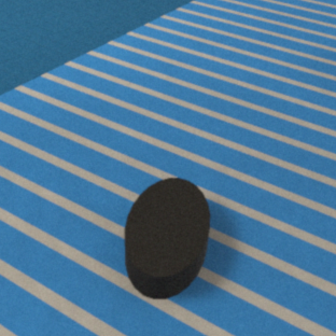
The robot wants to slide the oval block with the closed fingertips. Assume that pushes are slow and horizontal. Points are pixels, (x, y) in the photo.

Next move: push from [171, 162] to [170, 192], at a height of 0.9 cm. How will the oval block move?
It slides along with almost no turn.
